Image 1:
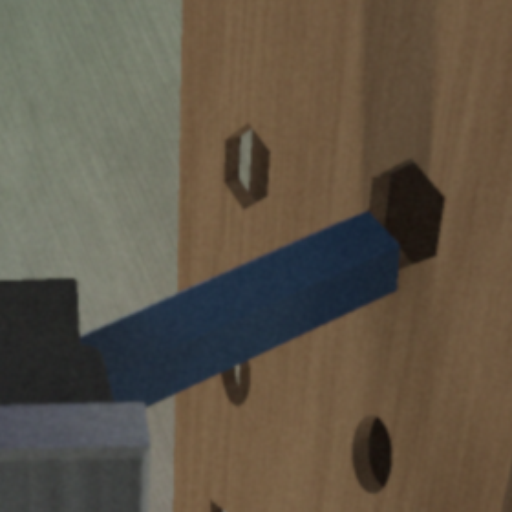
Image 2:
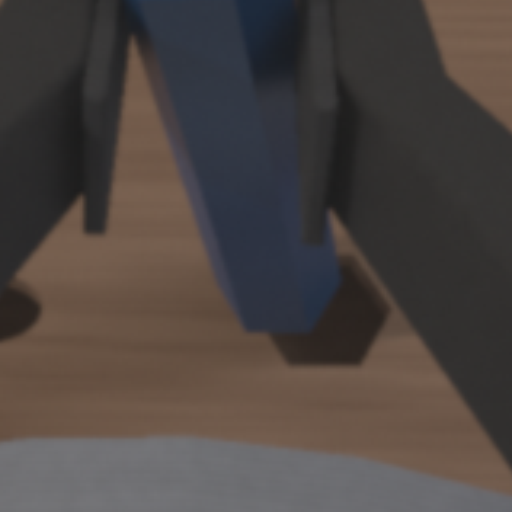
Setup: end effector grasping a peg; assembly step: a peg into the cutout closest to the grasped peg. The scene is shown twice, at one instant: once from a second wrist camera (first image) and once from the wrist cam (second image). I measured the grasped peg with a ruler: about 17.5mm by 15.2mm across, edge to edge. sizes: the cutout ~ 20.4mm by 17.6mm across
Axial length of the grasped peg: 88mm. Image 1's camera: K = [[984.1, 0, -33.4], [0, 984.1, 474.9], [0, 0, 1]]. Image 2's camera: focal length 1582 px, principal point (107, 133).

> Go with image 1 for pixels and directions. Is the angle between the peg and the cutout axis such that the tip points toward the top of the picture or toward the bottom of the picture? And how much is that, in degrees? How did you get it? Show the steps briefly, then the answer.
Tip at (368, 254)
50 mm back along its center line: (136, 360)
If it were straight, that would be at (125, 312)
The difference has a component of 48.6 px toward the bottom of the picture
At about 5.94 px/mm, that's 48.6 / 5.94 = 8.2 mm
Its back end leans asin(8.2 / 50) = 9° that way, so its tip points toward the top of the picture
So: 9° up
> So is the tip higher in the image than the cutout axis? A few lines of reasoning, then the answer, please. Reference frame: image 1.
Tip at (368, 254), cutout at (403, 215)
Gap along the axis ≈ 5.6 mm
Pushed straight in, it lands at (393, 249)
Its miss has a component of 30.0 px toward the bottom of the picture
Scale that way ≈ 5.59 px/mm
Offset = 30.0 / 5.59 = 5.4 mm
So: No
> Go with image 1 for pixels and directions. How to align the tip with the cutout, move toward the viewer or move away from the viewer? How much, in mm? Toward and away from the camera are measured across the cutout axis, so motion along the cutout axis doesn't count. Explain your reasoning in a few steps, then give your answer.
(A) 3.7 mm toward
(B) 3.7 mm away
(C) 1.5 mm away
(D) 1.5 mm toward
Image 1: tip at (368, 254), cutout at (403, 215)
Image 2: tip at (278, 283), cutout at (321, 308)
Let g be the gap along the axis, d the offset away from image 1's camera, and s the offset downward in image 1
s ≈ 5.4 mm
In image 1 it looks 6.6 mm out along the axis: 0.74 g + 0.67 d - 0.01 s = 6.6
In image 2 it looks -6.5 mm across the axis (right is positive): -0.59 d - 0.8 s = -6.5
Solving: g = 5.6 mm, d = 3.7 mm
So: A
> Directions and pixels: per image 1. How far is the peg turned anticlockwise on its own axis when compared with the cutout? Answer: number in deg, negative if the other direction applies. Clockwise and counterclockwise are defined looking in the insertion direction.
-3
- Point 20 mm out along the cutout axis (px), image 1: (310, 237)
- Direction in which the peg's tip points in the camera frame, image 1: [0.88, -0.41, 0.23]
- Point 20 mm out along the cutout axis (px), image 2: (334, 246)
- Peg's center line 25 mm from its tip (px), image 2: (260, 209)
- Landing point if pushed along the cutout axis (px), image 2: (276, 300)
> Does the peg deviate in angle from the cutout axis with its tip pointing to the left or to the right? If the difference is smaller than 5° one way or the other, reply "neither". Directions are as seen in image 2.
Right
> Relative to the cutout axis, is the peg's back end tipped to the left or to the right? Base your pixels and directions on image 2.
Left
